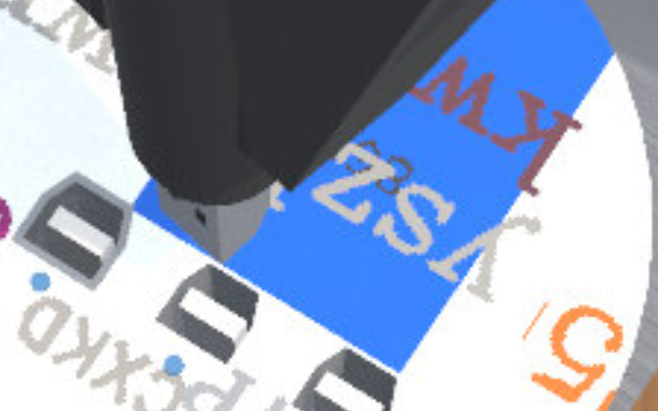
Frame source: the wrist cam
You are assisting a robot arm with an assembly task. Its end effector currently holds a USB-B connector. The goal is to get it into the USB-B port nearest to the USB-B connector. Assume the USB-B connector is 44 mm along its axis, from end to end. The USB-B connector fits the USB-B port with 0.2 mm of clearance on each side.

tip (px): (219, 212)
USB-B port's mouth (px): (212, 310)
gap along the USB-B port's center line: 9.5 mm
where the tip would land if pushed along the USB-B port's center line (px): (224, 256)
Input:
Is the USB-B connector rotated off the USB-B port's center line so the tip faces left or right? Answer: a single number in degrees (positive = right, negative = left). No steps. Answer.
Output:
-1
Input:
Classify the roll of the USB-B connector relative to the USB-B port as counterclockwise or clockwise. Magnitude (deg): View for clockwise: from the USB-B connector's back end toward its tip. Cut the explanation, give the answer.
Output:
12° clockwise
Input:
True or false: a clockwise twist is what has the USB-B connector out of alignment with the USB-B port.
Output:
True
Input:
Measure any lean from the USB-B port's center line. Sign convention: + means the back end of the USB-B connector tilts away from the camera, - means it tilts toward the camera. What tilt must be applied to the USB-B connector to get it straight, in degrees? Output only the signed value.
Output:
-5
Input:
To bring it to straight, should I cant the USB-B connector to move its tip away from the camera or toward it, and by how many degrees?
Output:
Tip away from the camera, 5°
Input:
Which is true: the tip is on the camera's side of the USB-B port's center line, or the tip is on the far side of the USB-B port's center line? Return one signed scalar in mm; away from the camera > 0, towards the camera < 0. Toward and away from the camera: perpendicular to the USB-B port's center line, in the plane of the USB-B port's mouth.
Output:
5.2
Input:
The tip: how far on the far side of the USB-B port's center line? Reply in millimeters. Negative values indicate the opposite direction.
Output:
5.2
